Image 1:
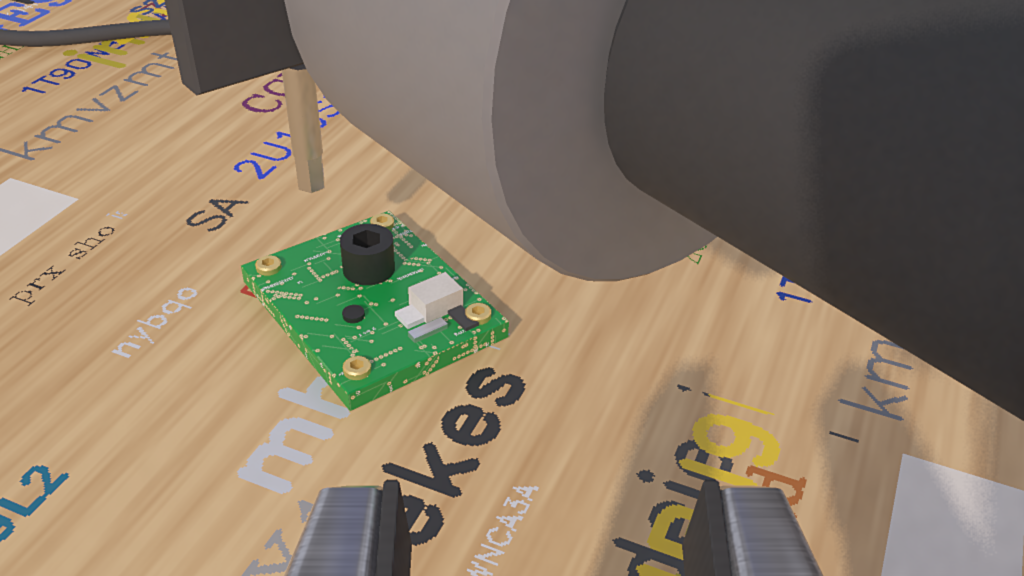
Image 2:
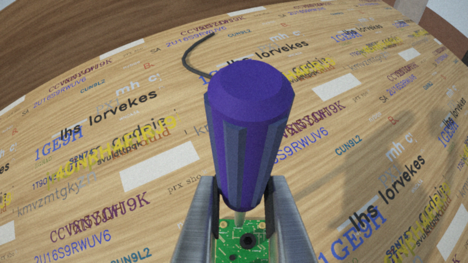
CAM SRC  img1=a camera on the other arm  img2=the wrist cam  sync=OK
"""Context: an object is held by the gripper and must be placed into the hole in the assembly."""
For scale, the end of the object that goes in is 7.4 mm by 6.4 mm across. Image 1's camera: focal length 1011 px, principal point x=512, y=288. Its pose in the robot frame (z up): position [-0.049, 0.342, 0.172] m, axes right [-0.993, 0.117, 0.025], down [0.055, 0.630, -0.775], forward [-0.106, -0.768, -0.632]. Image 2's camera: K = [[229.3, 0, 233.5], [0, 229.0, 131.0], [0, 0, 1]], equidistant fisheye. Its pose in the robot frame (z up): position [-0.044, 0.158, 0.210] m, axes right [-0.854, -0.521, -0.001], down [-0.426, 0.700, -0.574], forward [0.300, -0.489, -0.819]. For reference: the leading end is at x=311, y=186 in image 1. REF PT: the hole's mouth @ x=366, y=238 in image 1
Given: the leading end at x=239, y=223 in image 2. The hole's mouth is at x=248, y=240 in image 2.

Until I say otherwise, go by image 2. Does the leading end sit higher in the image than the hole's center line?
Yes
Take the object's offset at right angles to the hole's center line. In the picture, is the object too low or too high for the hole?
It's too high in the picture.
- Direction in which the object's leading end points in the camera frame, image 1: [-0.02, 0.77, 0.63]
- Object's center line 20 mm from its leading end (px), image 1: x=303, y=116
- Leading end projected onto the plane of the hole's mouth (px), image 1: x=316, y=226
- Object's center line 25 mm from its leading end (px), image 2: x=239, y=216
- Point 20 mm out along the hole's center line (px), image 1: x=361, y=173
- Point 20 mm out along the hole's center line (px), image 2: x=249, y=237
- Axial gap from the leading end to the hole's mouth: 12.5 mm
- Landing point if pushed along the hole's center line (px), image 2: x=238, y=226
